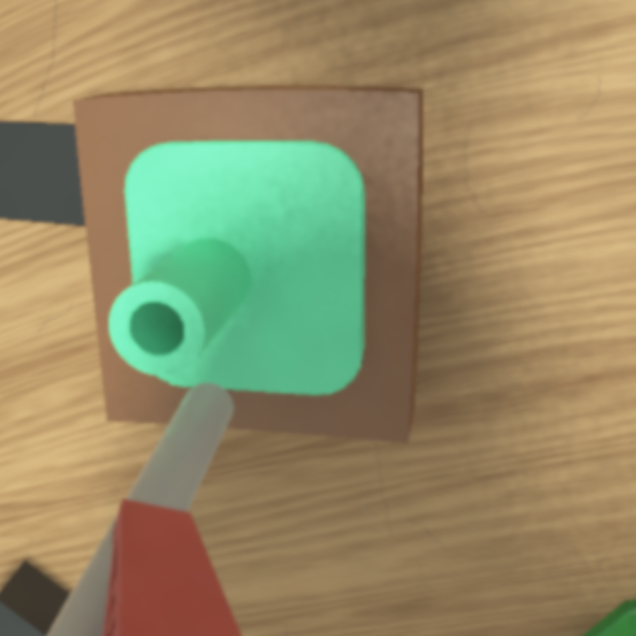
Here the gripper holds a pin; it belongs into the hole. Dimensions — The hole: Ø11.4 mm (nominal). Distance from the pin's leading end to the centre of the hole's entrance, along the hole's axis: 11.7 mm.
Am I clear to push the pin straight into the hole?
Not yet. Tilt the pin's rear end 3.5 degrees to the left, pivoting on its tip. Move the pin 14.0 mm to the left and 9.9 mm toward the top of the picture. Then slide it straight in.
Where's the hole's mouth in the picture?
x=156, y=329
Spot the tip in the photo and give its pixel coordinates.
x=208, y=405
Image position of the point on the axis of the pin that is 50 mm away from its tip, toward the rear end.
x=134, y=548
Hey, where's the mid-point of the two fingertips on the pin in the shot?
x=137, y=562
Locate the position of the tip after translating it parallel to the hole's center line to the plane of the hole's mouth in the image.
x=224, y=383
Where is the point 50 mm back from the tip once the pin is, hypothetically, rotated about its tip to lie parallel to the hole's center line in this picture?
x=114, y=541
